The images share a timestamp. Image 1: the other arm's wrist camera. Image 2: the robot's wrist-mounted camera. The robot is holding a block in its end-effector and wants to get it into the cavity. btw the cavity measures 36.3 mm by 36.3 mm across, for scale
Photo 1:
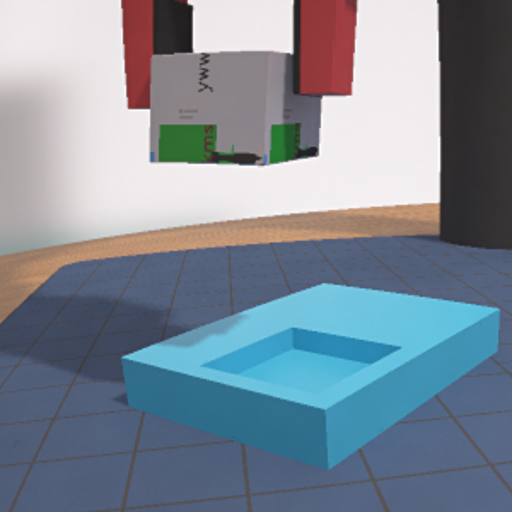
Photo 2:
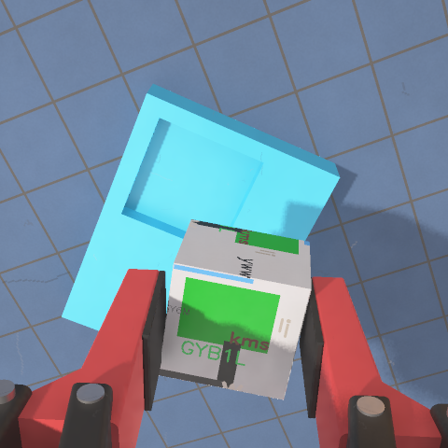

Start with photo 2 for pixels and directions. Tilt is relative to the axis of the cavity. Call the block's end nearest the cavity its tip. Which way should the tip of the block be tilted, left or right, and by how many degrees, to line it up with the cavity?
Left, 4 degrees
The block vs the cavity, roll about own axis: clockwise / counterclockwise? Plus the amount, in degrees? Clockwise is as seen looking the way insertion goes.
14 degrees counterclockwise
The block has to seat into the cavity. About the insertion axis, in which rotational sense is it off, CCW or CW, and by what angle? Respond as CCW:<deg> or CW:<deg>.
CCW:14
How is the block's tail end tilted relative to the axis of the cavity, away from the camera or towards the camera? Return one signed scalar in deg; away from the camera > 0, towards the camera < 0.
-1
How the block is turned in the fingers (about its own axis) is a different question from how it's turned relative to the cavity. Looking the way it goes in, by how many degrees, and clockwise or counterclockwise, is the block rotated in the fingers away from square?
It's rotated 7° clockwise away from square.
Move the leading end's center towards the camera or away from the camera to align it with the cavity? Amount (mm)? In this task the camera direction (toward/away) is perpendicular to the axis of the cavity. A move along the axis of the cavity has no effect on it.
5 mm towards
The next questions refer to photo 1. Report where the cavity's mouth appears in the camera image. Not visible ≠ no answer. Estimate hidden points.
(302, 355)
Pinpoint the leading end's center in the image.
(237, 158)
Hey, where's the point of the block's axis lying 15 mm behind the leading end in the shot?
(239, 98)
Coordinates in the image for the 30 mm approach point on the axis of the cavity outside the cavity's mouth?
(297, 235)
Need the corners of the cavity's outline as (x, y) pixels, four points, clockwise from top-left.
(199, 365), (292, 327), (403, 347), (316, 394)
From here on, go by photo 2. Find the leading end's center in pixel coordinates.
(240, 282)
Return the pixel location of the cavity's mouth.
(190, 188)
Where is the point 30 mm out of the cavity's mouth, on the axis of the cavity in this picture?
(182, 227)
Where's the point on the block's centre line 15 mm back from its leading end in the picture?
(235, 311)
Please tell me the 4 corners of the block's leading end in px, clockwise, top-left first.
(191, 218), (309, 241), (285, 340), (176, 319)
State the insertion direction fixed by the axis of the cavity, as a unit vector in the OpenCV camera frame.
[0.03, -0.43, 0.90]
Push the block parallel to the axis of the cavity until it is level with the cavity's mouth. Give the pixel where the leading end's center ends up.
(242, 210)
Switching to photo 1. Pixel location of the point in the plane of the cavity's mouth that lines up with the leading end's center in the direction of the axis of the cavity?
(247, 344)
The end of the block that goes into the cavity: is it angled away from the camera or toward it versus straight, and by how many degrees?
Away from the camera, 3°
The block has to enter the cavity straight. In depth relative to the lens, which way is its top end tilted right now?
Toward the lens
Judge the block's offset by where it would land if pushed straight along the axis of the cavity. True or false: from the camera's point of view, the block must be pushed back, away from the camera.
False
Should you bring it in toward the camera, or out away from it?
In toward the camera
